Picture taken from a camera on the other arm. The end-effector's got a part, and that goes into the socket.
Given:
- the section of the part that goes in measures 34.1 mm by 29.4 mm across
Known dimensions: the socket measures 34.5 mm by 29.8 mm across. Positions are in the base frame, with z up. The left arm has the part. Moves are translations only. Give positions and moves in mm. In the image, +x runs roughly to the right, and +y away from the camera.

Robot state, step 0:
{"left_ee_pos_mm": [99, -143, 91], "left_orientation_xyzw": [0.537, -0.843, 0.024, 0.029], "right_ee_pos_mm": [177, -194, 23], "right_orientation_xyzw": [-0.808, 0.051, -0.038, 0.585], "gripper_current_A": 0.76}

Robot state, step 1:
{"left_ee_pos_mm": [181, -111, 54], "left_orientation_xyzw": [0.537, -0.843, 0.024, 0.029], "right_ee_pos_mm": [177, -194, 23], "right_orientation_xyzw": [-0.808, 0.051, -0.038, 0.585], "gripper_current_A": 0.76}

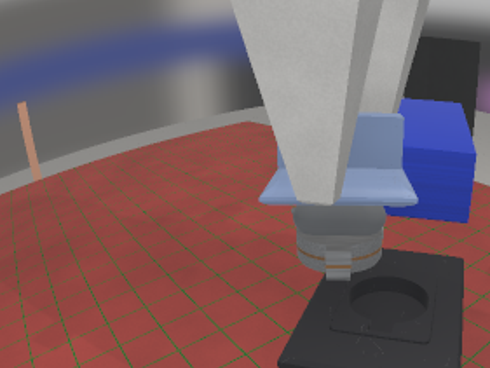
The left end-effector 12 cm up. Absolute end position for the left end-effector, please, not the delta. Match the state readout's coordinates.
[181, -111, 174]

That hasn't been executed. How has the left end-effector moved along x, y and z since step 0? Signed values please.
[82, 32, -37]

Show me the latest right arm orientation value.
[-0.808, 0.051, -0.038, 0.585]

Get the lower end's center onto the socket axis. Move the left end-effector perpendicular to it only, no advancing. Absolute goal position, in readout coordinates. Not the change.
[198, -117, 54]
